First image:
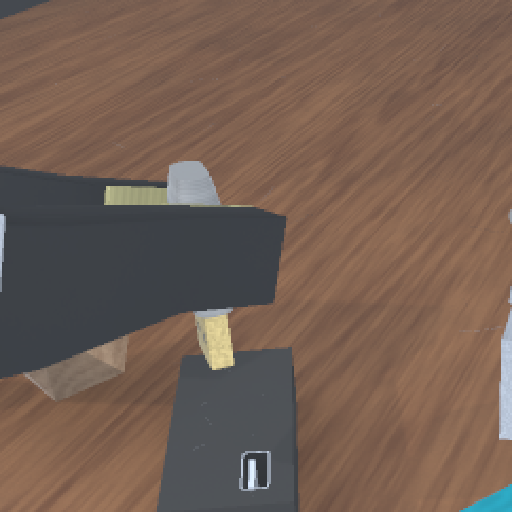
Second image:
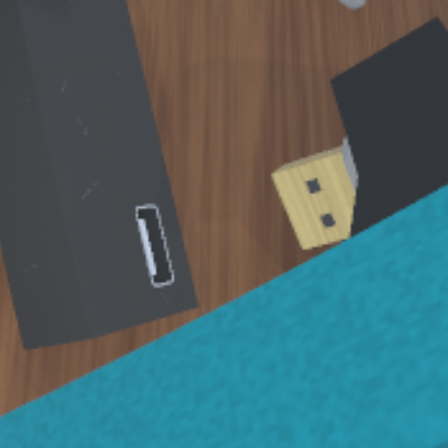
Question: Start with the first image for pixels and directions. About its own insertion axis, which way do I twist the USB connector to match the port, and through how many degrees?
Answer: Clockwise, through 17 degrees.
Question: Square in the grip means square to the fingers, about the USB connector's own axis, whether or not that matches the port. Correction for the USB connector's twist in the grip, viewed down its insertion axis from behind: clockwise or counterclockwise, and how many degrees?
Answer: Counterclockwise 27°
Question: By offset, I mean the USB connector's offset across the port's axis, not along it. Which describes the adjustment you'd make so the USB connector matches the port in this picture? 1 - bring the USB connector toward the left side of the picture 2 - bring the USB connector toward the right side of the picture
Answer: 2
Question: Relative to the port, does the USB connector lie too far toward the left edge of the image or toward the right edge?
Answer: It lies too far toward the left edge.
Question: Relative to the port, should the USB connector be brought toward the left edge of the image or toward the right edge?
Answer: It should be brought toward the right edge.
